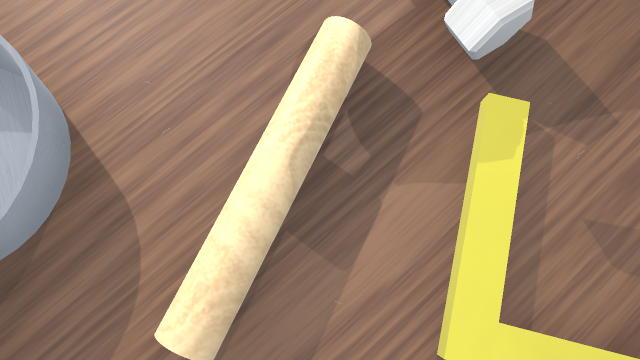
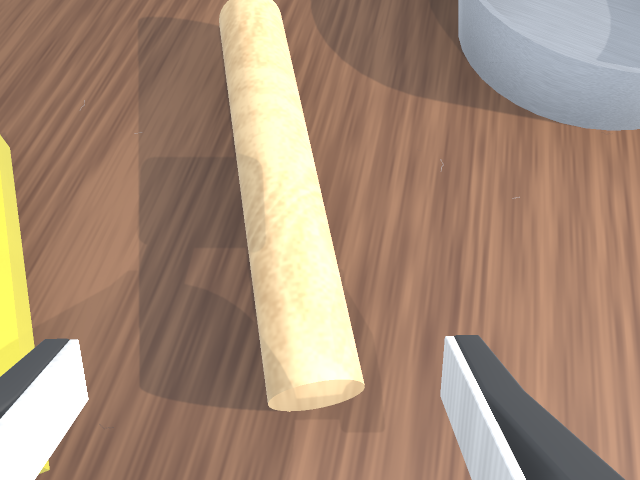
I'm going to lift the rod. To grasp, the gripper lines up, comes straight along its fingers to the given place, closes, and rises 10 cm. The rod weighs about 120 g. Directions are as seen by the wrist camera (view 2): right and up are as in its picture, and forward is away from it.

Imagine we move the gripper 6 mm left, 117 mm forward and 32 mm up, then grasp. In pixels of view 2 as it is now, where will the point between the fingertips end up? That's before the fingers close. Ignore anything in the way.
[278, 219]

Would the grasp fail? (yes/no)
no

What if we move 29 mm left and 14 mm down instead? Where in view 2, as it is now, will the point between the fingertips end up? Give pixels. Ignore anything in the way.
[107, 442]

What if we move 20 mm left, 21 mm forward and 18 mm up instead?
[186, 267]

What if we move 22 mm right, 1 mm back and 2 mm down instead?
[384, 381]

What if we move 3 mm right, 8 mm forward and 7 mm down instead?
[283, 392]

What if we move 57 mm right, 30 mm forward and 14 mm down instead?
[509, 395]

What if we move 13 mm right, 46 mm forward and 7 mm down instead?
[328, 351]

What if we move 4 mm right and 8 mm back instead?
[281, 378]
